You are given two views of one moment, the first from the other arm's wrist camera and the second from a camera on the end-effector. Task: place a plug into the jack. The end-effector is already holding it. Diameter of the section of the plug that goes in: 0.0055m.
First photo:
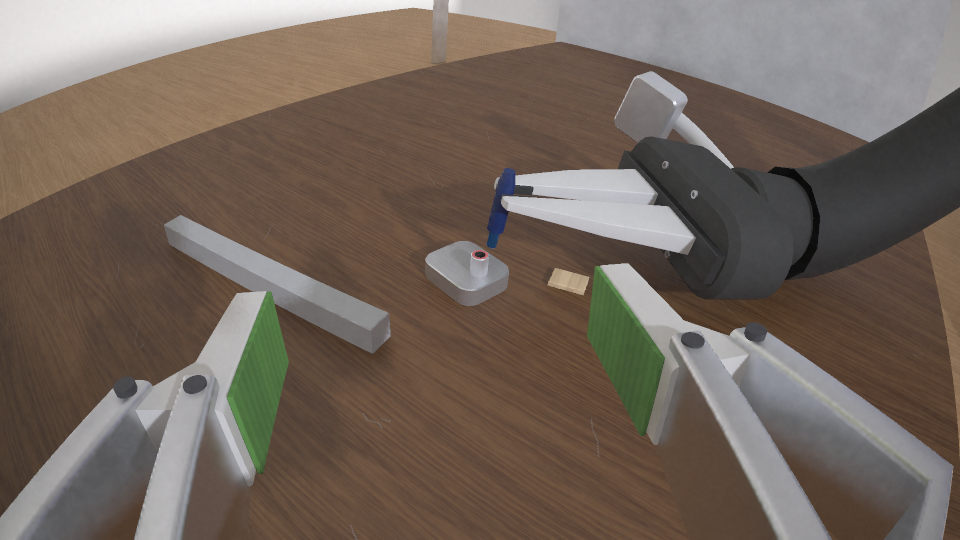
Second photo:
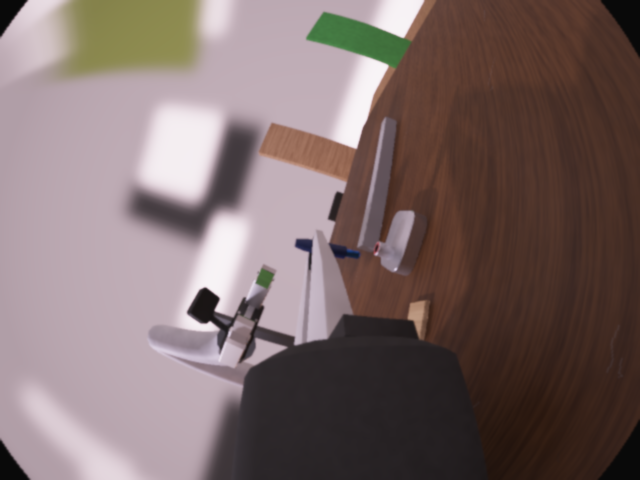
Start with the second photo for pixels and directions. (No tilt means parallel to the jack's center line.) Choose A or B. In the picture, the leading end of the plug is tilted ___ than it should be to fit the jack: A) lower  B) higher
B
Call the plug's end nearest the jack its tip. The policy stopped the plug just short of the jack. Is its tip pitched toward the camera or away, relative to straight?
Its tip is pitched away from the camera.
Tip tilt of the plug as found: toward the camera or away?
As found, the tip is tilted 4.5° away from the camera.
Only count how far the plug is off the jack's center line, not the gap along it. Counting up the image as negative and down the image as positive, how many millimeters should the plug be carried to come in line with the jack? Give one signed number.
-8.6 mm
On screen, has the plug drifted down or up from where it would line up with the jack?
Down
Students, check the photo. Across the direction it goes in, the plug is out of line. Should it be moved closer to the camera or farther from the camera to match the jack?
Closer
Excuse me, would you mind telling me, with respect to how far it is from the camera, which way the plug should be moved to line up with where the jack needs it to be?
Nearer the camera
